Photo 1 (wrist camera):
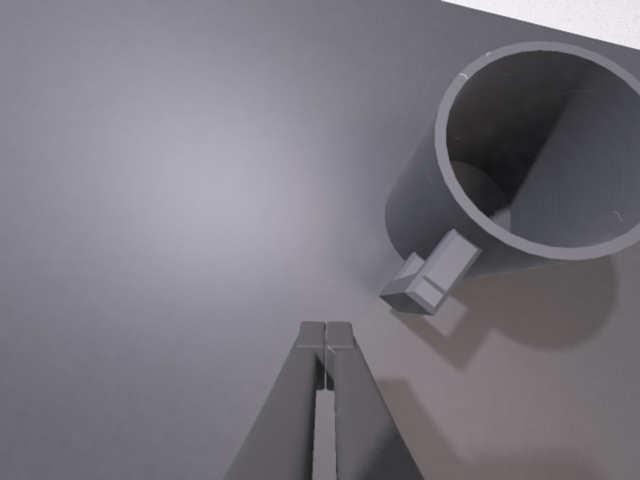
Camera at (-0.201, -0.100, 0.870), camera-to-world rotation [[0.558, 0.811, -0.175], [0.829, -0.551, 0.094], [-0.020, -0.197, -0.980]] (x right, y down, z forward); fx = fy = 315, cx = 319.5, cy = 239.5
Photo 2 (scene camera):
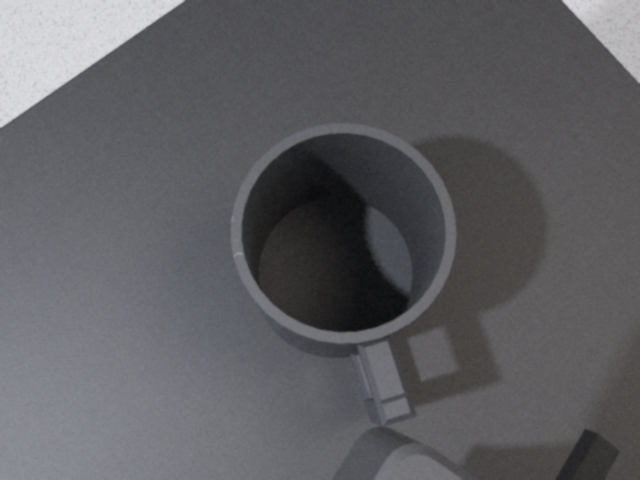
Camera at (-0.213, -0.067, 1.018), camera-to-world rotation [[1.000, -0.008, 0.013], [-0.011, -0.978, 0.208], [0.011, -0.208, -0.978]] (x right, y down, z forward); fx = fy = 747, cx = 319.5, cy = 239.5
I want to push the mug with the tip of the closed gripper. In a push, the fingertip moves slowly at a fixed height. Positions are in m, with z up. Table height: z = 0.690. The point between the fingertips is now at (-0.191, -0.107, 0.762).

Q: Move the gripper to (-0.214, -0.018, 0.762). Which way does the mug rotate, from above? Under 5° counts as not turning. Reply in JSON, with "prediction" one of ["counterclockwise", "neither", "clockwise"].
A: {"prediction": "clockwise"}
